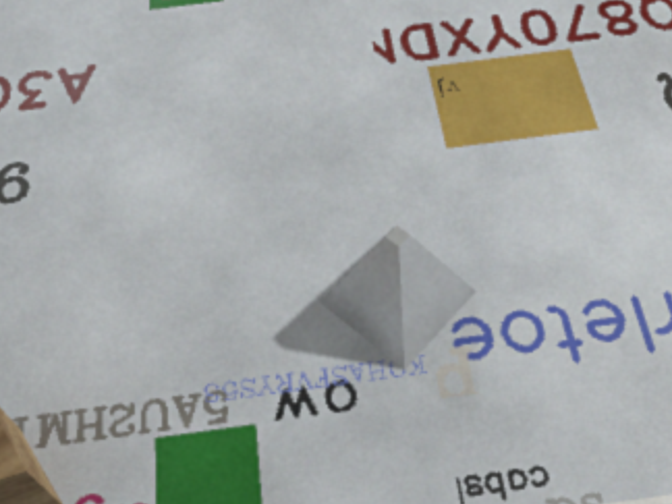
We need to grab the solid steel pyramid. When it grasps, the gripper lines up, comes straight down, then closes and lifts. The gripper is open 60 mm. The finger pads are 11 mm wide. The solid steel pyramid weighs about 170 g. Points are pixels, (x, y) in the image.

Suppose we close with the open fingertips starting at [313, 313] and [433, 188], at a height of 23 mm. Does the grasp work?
Yes
